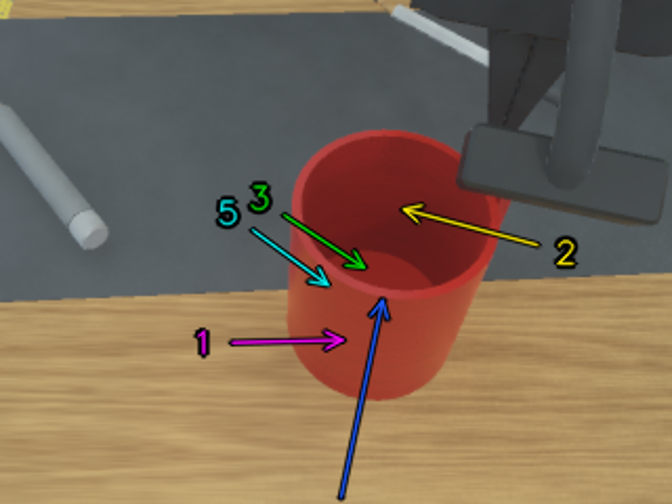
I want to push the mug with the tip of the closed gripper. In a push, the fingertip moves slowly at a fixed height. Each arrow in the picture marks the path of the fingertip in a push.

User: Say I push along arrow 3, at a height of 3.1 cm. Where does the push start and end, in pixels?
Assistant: From (283, 215) to (364, 267)

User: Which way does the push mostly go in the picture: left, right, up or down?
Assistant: right

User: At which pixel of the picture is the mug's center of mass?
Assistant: (390, 271)

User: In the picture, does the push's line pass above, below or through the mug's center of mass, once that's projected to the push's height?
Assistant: Through it

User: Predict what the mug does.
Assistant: It slides along with almost no turn.
